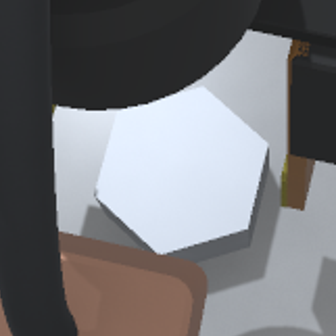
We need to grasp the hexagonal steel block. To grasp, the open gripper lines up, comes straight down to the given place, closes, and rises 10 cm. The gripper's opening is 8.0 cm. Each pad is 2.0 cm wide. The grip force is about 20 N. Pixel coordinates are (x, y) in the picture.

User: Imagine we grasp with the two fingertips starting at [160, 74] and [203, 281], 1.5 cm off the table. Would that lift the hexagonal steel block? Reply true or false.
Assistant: true
